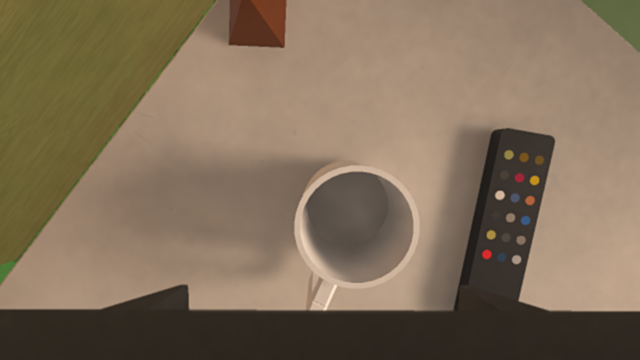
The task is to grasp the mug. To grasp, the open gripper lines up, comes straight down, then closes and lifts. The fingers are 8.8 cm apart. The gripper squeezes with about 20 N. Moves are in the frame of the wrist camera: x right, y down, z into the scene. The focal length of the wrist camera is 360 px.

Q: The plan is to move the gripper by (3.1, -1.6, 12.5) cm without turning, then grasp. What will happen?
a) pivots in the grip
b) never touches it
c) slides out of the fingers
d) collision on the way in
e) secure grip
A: d

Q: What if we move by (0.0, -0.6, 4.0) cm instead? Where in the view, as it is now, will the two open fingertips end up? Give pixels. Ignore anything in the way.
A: (222, 260) and (423, 260)

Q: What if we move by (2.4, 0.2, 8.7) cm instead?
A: (287, 255) and (442, 256)

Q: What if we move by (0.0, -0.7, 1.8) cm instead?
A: (206, 271) and (440, 272)
